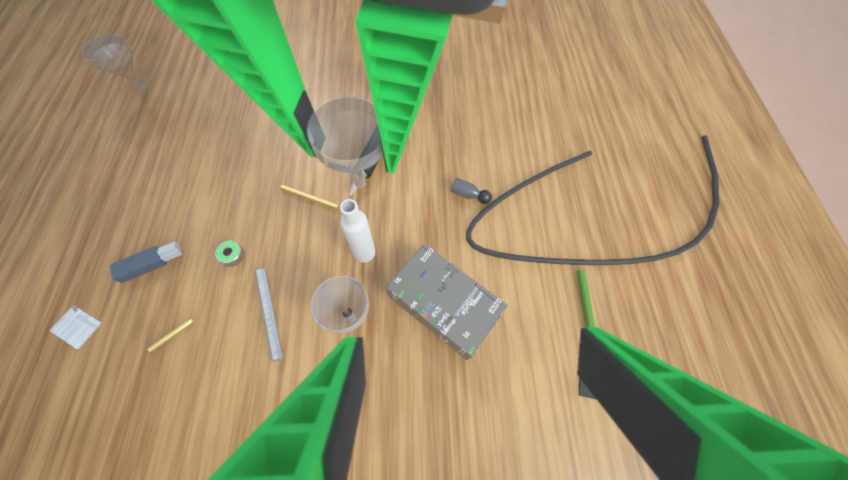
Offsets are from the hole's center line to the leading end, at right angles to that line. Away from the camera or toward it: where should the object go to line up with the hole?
Toward it
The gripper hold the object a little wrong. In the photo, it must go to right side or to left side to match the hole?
Left side
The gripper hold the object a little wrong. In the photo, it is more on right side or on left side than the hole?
Right side
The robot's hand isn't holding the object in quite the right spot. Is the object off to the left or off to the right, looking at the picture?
It's off to the right.
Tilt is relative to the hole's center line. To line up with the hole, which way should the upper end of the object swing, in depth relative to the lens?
Away from the lens
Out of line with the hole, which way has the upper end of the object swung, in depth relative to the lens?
Toward the lens
